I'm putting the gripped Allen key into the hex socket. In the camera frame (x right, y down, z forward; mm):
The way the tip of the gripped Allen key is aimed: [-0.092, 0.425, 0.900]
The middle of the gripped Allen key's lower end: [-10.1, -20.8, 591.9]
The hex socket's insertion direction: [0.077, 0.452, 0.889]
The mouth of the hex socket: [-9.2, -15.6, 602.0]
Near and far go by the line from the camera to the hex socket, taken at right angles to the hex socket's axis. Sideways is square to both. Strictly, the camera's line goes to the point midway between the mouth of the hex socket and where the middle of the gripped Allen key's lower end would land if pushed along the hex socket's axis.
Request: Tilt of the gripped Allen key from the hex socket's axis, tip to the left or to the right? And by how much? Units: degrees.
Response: Left, 9.3°
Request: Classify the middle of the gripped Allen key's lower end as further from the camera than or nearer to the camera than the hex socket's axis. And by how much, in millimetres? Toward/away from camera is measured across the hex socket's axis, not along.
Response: 0.0 mm
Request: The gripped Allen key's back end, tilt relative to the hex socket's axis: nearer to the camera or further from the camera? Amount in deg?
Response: Nearer, 3.3°
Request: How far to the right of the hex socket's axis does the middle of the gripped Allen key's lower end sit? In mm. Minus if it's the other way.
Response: 0.0
